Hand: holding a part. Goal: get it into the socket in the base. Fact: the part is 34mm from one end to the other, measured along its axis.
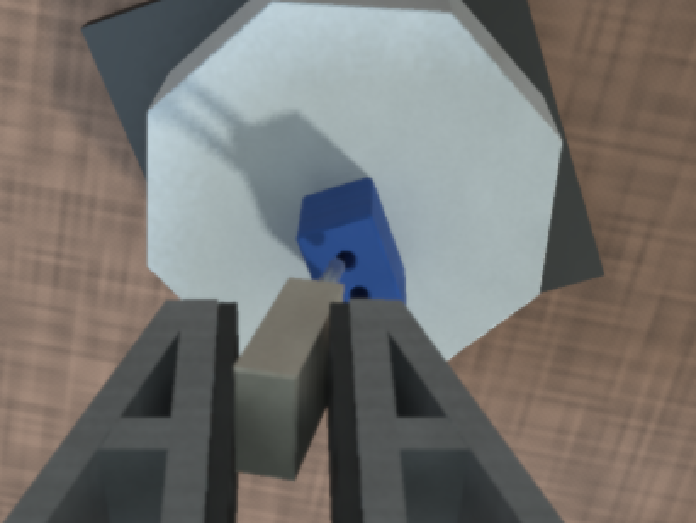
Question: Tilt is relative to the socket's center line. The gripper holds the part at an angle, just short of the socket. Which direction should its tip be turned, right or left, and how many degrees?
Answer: Left, 9.7 degrees

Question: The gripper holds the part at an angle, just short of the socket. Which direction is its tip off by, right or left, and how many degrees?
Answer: Right, 9.7 degrees

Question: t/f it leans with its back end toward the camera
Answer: true

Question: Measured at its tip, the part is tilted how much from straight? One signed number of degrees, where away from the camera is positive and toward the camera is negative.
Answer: +3.4°

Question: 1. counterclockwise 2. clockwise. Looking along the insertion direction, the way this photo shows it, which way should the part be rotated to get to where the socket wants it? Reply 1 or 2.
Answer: 1

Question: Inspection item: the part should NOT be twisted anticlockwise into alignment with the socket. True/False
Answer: False

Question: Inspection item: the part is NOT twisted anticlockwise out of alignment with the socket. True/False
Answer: True

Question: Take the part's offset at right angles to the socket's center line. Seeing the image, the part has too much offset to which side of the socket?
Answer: The left
